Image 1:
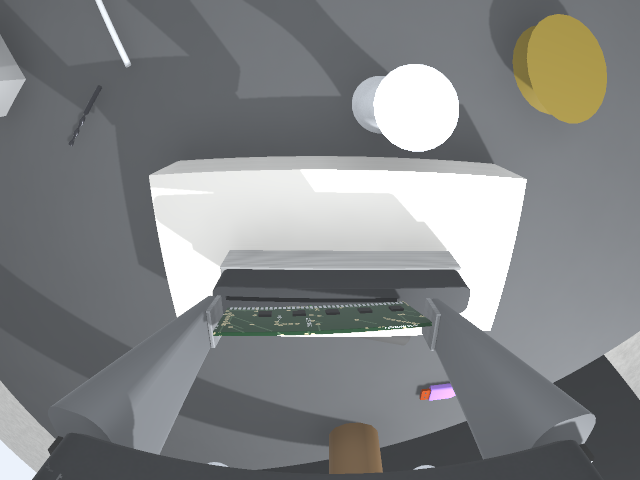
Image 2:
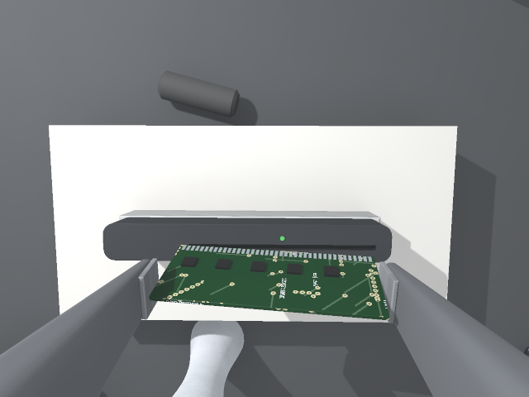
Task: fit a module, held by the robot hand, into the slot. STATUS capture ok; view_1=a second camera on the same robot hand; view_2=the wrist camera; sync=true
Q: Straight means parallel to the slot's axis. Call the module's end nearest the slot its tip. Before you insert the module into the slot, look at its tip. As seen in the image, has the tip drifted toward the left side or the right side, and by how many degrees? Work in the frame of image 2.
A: The right side, 6.8 degrees

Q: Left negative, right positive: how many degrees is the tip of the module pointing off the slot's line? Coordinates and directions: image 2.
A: 6.8°

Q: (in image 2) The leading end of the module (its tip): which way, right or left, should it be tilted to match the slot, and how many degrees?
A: Left, 6.8°

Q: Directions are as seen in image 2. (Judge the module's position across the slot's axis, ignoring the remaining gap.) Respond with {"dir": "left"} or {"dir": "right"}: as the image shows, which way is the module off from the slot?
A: {"dir": "left"}

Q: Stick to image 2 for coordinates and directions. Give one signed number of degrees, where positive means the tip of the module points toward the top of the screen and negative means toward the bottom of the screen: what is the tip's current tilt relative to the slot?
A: 19.4

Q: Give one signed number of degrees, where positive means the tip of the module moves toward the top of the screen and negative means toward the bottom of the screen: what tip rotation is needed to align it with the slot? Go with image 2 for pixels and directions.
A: -19.4

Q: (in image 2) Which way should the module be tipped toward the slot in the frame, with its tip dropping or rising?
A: dropping
